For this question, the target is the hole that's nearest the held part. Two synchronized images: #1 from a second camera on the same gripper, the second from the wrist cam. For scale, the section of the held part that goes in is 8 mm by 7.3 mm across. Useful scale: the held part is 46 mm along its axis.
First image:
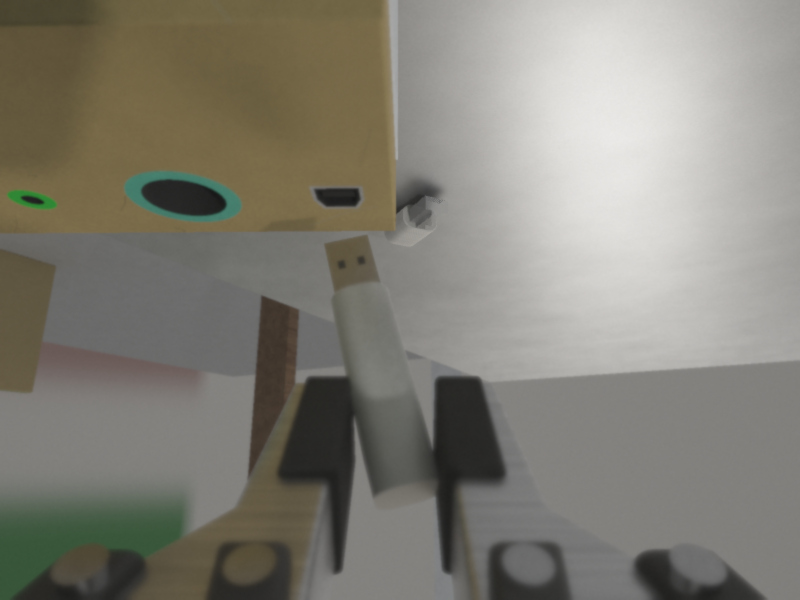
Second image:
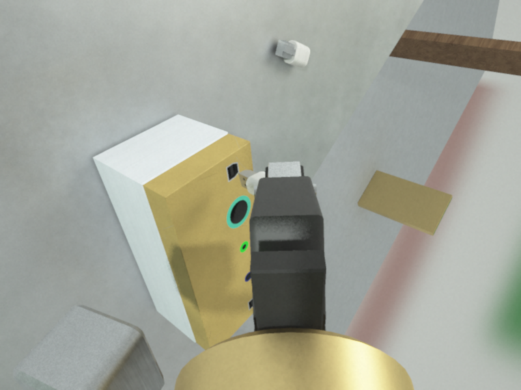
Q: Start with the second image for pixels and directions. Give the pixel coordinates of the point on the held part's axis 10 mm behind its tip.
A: (254, 181)

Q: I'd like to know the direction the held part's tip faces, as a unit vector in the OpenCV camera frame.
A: [-0.52, -0.27, 0.81]

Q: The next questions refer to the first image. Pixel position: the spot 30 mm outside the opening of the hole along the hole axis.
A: (333, 345)

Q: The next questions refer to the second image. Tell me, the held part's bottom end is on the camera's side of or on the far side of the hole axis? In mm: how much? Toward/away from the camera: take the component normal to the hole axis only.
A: Camera's side, 4 mm

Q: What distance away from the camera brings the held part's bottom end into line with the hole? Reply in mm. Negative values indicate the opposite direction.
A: +4

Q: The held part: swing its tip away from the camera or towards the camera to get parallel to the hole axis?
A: Towards

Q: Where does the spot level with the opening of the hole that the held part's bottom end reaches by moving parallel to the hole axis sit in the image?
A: (228, 169)

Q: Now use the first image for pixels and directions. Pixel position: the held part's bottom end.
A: (347, 250)

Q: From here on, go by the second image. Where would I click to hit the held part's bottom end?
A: (245, 177)

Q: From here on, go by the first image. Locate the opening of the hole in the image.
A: (338, 197)

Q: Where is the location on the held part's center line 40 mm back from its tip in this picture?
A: (397, 456)

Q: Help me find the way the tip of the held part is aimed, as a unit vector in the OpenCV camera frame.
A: [-0.24, -0.81, 0.53]

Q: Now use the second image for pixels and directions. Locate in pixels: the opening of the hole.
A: (232, 171)

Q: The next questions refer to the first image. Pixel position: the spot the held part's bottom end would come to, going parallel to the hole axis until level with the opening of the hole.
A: (349, 190)

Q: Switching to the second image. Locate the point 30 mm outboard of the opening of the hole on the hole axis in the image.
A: (274, 188)

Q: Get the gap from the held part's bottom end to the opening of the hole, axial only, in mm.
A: 12 mm
